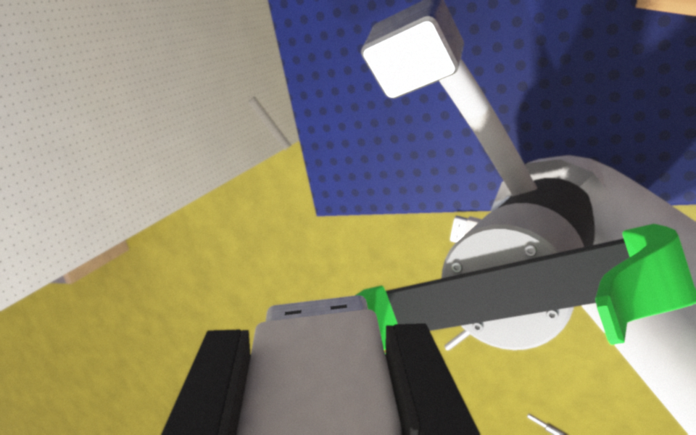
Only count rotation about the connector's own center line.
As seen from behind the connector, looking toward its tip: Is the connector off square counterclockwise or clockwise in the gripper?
counterclockwise
